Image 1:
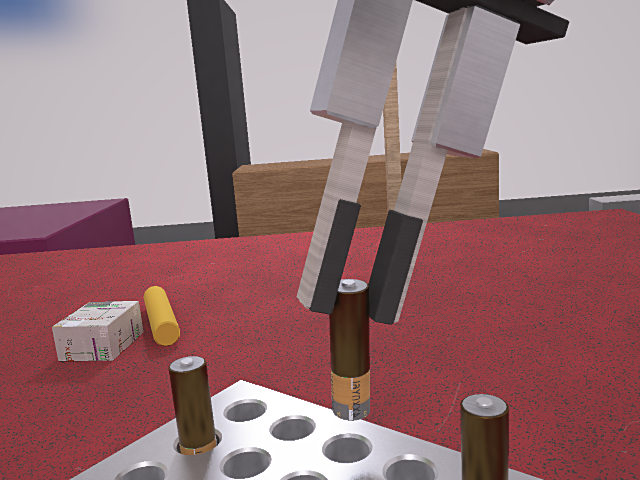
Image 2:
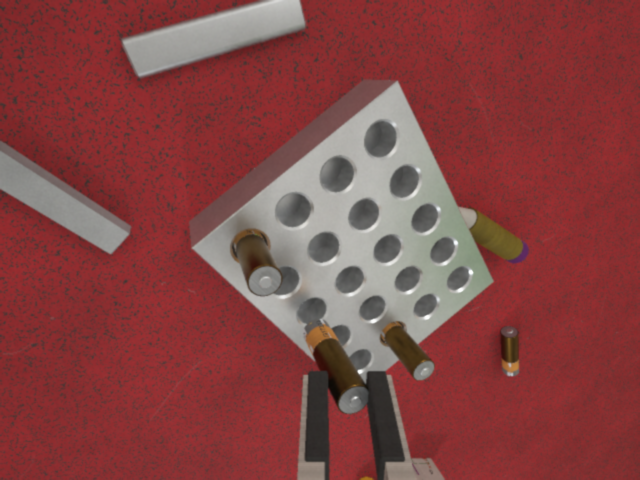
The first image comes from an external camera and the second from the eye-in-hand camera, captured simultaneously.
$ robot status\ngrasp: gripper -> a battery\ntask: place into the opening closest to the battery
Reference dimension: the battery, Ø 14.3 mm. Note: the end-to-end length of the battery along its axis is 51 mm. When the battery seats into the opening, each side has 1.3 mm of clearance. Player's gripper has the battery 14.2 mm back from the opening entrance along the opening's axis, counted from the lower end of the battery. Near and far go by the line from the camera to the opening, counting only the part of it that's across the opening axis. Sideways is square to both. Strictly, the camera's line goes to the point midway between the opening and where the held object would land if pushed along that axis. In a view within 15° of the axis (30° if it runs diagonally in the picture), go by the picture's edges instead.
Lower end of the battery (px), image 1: [351, 410]
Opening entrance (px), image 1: [346, 447]
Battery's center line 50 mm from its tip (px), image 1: [348, 285]
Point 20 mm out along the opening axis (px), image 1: [343, 399]
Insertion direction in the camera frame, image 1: [0.07, 0.97, 0.23]
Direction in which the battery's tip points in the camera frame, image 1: [0.03, 0.96, 0.28]
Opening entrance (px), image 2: [312, 312]
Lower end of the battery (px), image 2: [316, 330]
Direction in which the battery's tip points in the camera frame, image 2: [-0.31, -0.34, 0.89]
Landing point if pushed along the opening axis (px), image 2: [307, 315]
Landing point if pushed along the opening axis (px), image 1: [353, 444]
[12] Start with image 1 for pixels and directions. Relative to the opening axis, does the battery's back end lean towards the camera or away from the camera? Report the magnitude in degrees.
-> Towards, 3 degrees
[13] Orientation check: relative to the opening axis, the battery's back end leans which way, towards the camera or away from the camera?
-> Towards
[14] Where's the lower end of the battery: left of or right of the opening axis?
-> Right
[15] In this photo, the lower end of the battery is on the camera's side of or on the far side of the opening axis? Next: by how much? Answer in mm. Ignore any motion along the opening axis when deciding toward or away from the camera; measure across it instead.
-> Far side, 2.1 mm
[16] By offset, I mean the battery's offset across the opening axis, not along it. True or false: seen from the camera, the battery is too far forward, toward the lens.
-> False
